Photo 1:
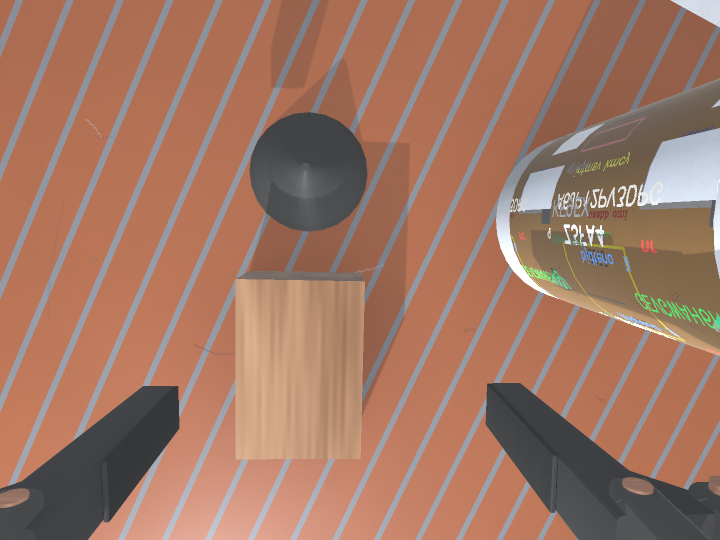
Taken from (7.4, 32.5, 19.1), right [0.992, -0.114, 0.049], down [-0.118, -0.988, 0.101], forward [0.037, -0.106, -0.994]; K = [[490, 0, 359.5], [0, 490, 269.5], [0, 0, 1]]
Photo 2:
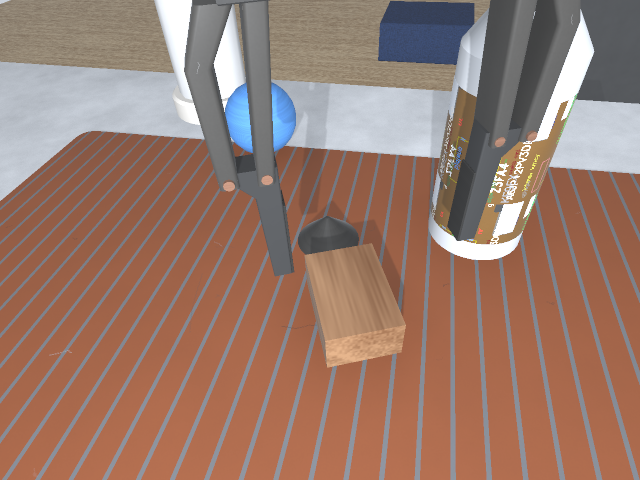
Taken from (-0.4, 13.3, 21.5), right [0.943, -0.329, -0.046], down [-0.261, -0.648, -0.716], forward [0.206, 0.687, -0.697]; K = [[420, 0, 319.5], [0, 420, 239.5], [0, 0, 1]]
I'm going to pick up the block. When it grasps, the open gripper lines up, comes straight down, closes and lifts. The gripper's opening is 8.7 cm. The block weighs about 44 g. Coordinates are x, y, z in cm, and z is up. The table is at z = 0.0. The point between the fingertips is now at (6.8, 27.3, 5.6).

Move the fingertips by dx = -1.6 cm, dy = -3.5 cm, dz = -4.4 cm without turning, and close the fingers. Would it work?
No.

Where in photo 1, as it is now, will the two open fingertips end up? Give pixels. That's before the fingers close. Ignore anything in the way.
(186, 457) and (417, 454)

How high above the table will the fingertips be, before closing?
1.3 cm

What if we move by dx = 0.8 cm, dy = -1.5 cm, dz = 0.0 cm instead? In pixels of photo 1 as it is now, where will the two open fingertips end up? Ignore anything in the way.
(215, 453) and (517, 448)

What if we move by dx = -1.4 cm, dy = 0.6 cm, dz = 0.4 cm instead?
(119, 399) and (440, 396)

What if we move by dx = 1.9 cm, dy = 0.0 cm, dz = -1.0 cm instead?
(253, 385) and (536, 383)

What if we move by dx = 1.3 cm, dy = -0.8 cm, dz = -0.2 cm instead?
(231, 426) and (529, 422)

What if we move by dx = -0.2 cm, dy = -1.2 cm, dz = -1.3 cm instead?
(191, 428) and (469, 424)

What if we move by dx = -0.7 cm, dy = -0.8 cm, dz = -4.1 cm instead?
(198, 389) and (435, 387)
